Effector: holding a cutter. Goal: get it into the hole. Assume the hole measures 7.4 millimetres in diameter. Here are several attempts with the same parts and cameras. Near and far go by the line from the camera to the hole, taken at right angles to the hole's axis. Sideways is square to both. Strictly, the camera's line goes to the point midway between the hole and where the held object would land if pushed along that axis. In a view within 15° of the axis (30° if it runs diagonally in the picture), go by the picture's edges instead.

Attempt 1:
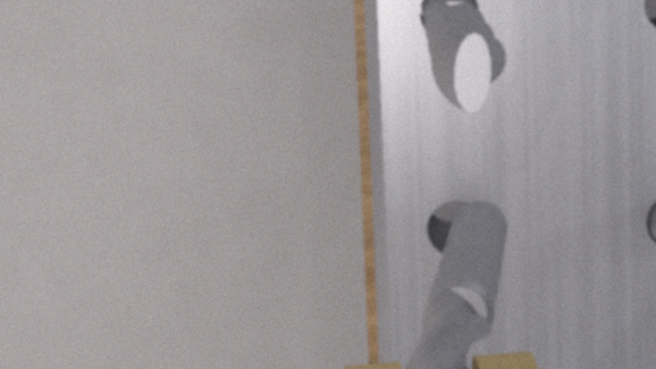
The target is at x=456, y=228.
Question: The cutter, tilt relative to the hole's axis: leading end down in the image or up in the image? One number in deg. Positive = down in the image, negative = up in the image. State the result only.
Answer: -1

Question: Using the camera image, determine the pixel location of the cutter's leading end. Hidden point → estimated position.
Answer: x=480, y=226

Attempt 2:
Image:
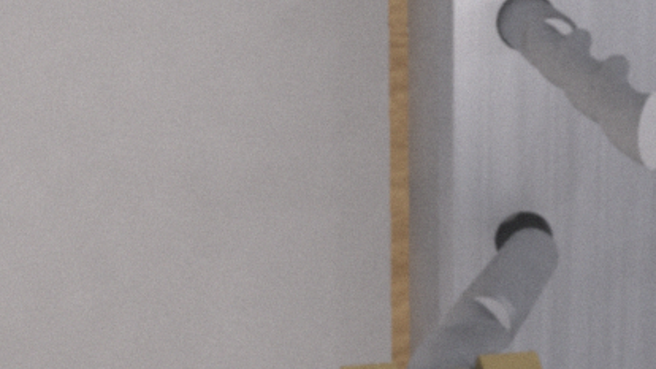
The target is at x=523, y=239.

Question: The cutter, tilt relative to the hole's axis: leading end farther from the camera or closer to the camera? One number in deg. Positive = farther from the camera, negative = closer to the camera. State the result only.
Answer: 14

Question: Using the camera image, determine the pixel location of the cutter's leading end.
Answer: x=532, y=254

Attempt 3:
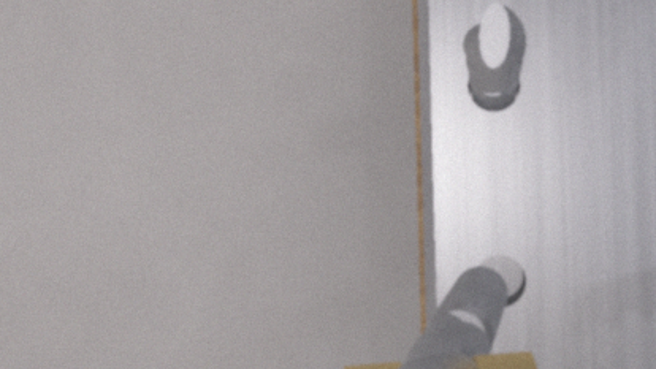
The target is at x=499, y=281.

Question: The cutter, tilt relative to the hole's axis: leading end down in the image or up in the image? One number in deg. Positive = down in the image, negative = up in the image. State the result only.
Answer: -3

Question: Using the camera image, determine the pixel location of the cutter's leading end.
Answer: x=480, y=292

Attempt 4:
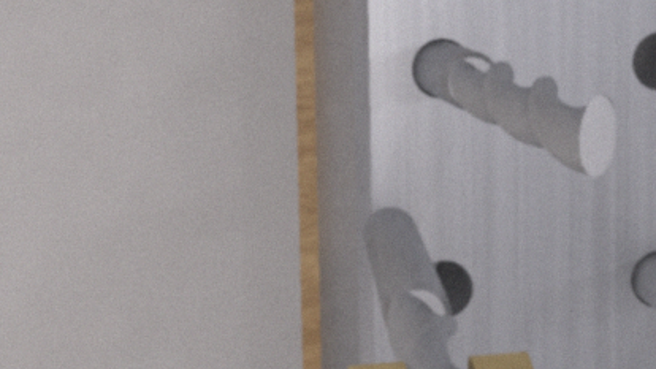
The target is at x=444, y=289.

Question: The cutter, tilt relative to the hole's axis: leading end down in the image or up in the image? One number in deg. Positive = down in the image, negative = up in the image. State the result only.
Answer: -1

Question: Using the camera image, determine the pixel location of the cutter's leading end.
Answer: x=390, y=232

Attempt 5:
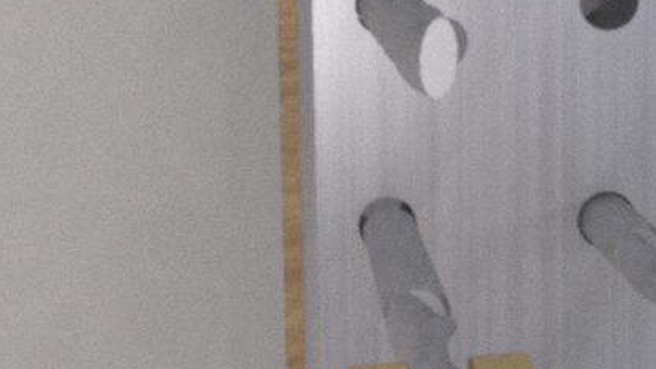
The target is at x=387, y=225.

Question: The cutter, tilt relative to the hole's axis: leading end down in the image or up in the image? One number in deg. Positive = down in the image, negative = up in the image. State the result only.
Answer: 0

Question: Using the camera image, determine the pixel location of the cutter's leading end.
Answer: x=390, y=232

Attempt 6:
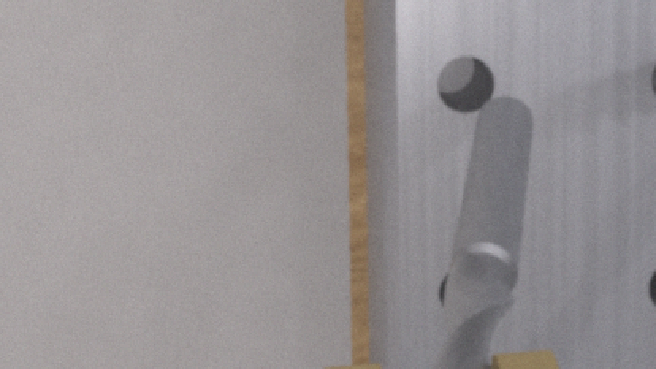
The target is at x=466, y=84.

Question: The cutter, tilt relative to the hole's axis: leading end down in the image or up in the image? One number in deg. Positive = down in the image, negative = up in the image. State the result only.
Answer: -16

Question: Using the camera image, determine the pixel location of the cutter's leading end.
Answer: x=505, y=119

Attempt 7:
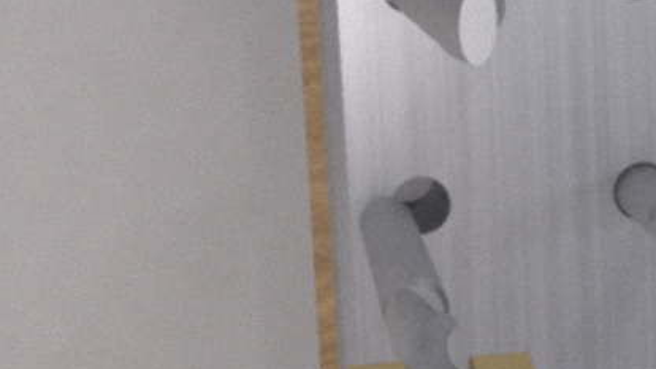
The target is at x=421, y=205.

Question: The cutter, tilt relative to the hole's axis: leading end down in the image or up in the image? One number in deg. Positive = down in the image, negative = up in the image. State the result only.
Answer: -2

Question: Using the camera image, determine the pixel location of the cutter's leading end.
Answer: x=385, y=221
